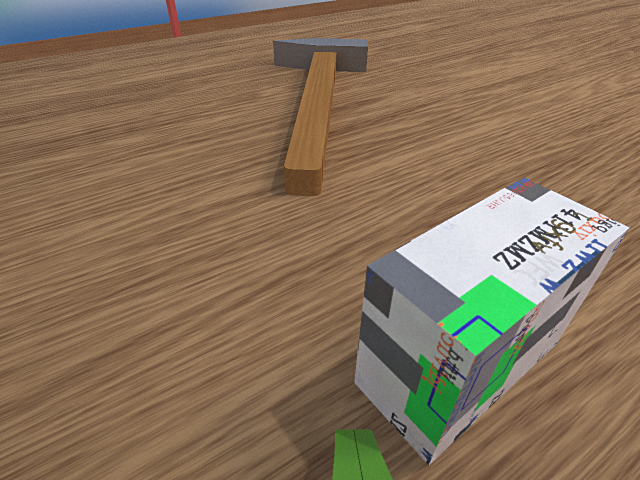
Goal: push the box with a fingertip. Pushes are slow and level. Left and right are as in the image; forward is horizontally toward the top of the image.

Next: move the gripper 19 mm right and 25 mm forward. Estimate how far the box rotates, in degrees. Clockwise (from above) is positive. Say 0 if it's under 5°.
7

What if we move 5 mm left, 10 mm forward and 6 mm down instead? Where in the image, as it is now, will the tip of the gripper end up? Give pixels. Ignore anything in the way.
(334, 414)
